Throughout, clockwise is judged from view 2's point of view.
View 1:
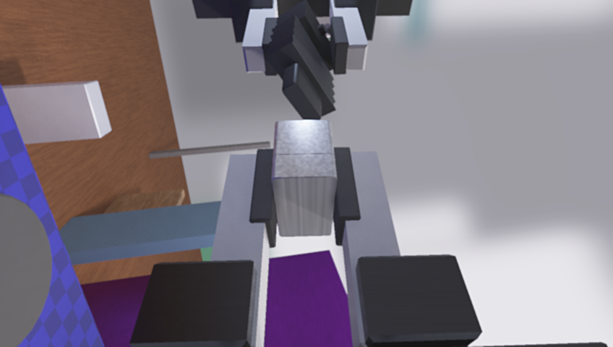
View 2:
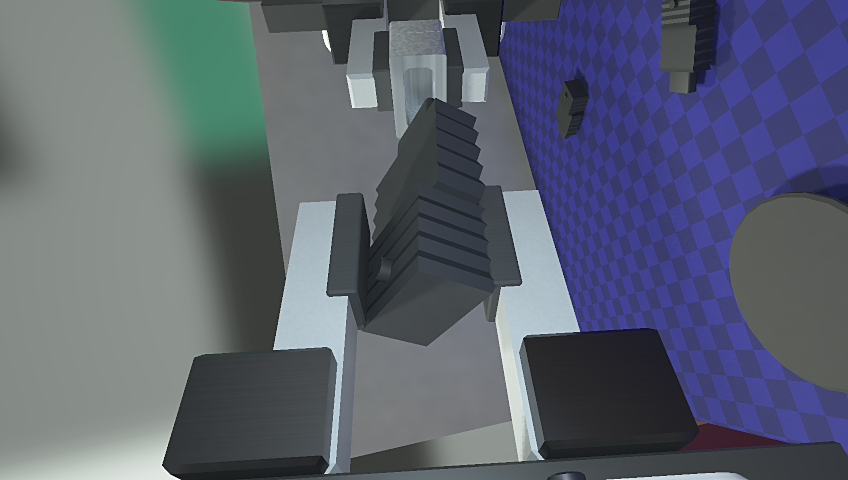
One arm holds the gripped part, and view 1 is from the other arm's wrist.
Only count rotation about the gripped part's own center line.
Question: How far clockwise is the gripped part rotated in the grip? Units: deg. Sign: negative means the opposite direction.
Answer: 31
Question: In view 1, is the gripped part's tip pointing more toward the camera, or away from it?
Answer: Toward
